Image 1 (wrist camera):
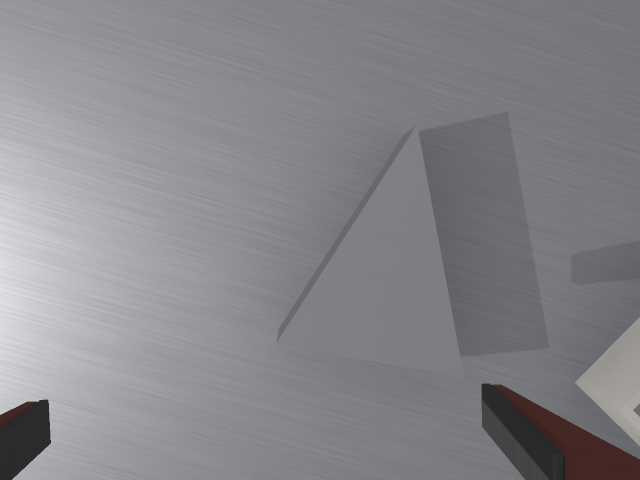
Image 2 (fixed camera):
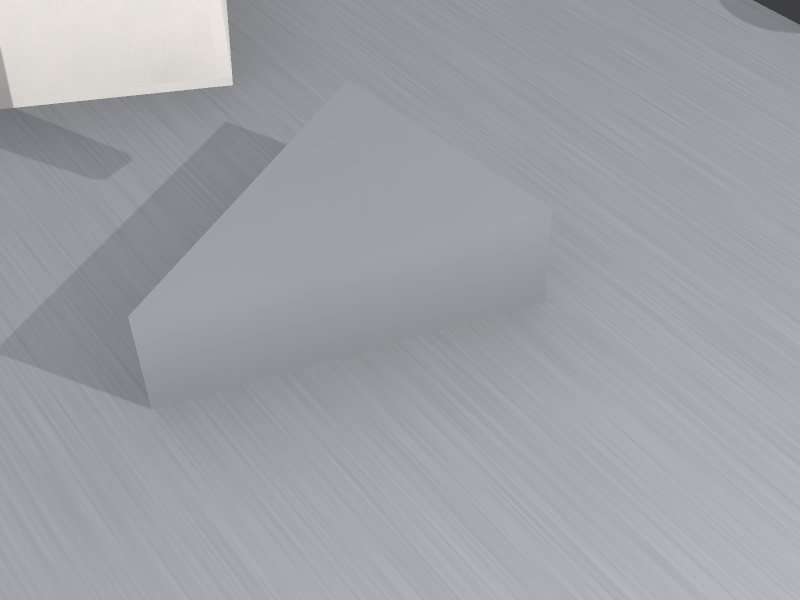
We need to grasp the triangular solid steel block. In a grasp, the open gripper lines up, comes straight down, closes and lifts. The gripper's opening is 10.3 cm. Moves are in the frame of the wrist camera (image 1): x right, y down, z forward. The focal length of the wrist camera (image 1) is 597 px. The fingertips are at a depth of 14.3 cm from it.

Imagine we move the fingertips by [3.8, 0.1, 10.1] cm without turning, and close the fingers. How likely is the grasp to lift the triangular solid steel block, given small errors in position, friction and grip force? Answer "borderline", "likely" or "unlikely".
borderline
